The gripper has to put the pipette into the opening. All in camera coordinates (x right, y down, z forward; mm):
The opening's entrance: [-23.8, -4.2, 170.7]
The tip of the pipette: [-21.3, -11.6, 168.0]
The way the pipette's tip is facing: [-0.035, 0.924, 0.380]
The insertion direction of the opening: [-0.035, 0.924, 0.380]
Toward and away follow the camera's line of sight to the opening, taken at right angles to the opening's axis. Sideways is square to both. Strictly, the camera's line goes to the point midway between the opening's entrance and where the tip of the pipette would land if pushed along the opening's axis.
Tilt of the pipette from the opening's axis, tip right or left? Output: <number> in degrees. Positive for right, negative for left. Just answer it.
0

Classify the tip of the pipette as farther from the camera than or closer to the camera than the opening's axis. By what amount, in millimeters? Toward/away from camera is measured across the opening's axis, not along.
0 mm

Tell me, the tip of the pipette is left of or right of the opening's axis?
right
